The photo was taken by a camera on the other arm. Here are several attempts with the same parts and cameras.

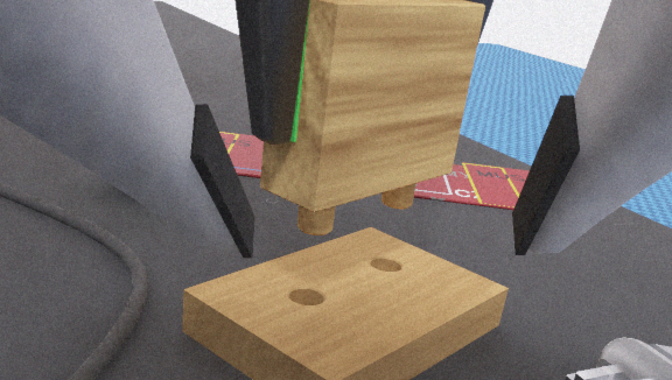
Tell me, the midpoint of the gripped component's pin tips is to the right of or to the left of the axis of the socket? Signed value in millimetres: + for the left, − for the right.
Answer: 0.0
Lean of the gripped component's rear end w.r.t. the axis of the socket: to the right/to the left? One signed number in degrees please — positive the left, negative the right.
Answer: 0
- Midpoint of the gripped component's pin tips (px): [357, 215]
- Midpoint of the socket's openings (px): [348, 278]
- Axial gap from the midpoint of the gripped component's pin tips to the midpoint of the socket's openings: 16.5 mm

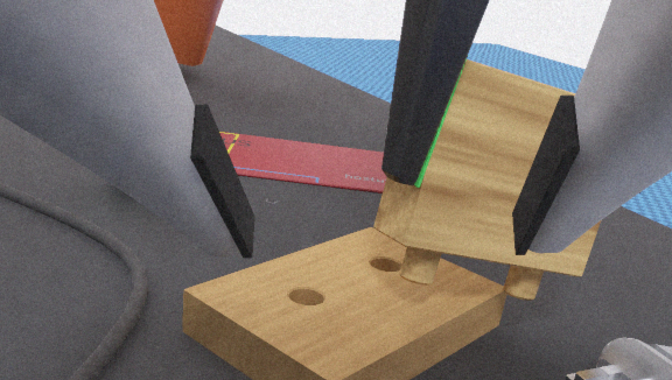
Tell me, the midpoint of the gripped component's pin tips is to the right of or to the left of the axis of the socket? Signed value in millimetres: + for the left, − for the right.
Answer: -28.4
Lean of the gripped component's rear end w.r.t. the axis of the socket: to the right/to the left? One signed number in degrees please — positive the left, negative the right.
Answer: -5
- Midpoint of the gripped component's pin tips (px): [468, 288]
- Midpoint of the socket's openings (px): [348, 278]
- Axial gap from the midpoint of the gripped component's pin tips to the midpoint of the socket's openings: 3.9 mm
